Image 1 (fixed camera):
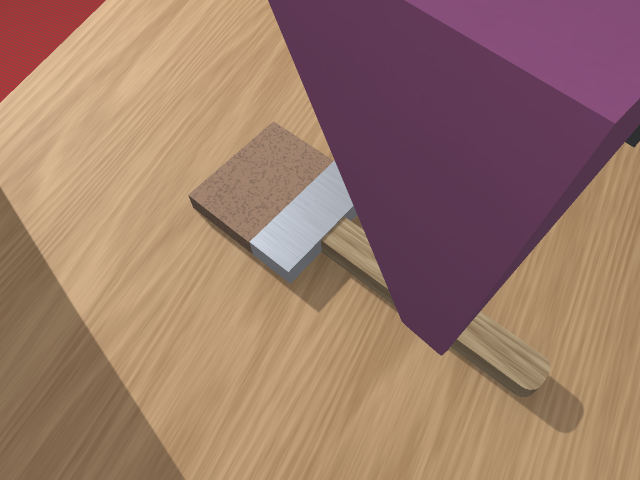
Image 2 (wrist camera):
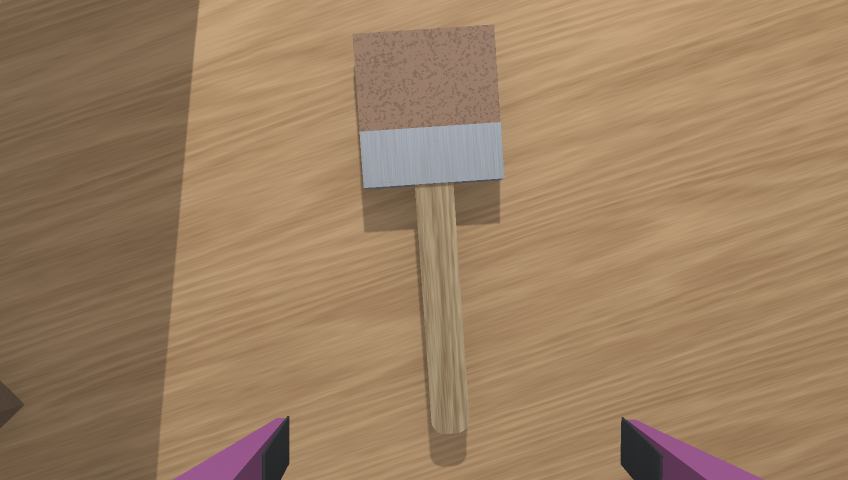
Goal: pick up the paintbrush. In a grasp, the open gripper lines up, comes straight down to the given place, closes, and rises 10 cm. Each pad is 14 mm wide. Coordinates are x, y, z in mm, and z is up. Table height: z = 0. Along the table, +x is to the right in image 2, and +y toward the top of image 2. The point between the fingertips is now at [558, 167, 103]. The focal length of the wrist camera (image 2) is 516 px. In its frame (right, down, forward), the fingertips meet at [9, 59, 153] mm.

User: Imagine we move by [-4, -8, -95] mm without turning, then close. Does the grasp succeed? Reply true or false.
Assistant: true

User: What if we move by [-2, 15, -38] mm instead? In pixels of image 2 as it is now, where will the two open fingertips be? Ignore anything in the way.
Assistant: [309, 354] and [575, 355]

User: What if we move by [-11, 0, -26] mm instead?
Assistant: [276, 407] and [559, 408]
